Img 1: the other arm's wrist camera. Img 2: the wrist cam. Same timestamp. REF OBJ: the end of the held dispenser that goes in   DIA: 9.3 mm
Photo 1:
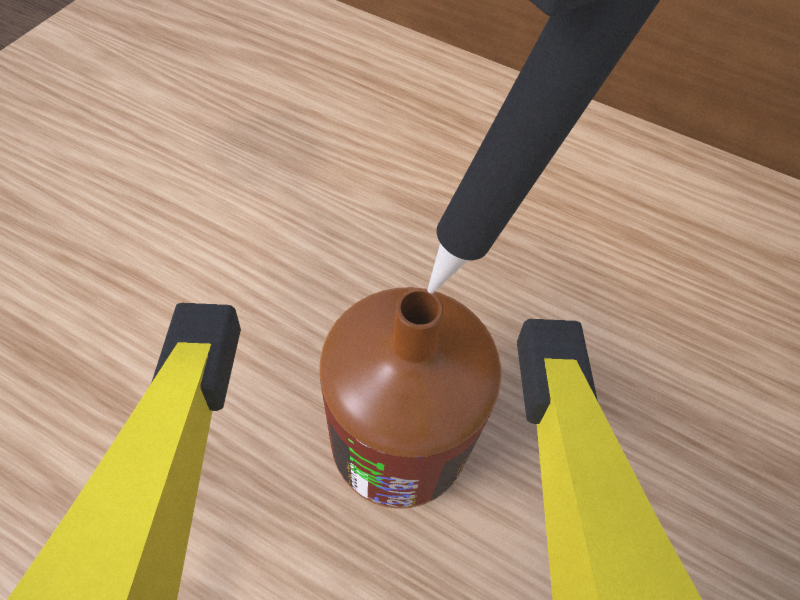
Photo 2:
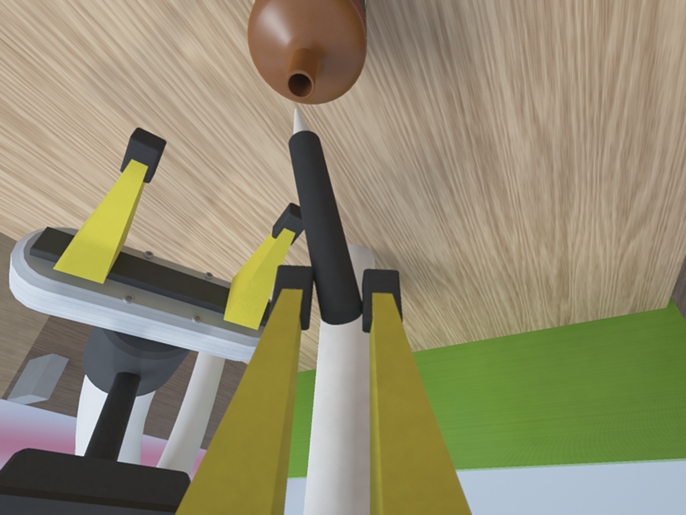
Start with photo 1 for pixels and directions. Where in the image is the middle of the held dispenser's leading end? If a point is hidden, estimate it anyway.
[430, 290]
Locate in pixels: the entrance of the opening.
[419, 307]
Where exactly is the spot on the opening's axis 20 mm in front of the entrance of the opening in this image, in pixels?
[425, 268]
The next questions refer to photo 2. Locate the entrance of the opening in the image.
[300, 85]
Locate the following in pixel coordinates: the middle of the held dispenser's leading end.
[296, 109]
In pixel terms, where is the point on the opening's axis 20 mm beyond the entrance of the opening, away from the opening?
[295, 109]
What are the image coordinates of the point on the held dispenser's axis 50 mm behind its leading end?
[315, 194]
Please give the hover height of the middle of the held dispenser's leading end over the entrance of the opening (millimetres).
14.3 mm
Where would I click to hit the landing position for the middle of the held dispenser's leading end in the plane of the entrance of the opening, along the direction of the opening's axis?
[300, 93]
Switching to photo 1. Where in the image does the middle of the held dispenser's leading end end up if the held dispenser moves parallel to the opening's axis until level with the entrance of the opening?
[426, 317]
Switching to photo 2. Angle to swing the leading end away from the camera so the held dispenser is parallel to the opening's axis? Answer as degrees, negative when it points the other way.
1
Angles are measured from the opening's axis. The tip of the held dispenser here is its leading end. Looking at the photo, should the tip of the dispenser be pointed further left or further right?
It should be pointed further right.
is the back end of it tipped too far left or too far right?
right
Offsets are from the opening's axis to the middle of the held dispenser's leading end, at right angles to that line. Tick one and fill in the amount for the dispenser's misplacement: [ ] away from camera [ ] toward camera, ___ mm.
Away from camera, 3.5 mm
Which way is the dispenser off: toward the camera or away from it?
Away from the camera, 3.5 mm.
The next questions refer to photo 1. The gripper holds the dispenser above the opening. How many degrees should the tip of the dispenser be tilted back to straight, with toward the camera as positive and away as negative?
-5°
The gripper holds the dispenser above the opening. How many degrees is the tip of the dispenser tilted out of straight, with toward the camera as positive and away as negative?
+5°
